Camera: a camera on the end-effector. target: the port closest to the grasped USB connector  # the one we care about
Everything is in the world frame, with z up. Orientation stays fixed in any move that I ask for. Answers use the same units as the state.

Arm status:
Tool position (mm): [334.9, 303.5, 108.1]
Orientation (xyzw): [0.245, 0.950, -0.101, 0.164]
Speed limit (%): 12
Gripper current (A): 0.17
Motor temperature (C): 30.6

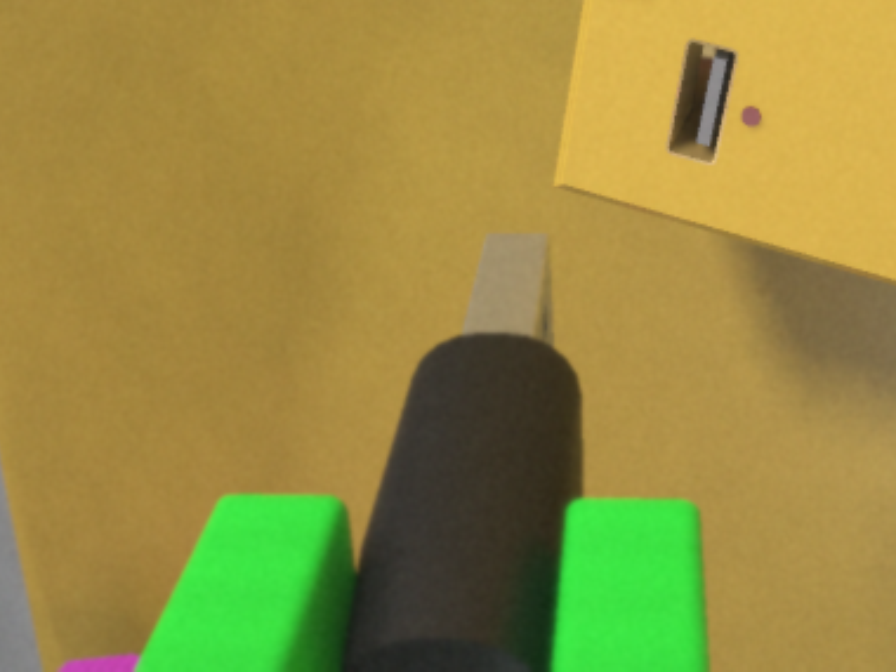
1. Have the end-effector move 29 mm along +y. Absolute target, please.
[334.9, 332.5, 108.1]
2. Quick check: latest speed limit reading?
12%
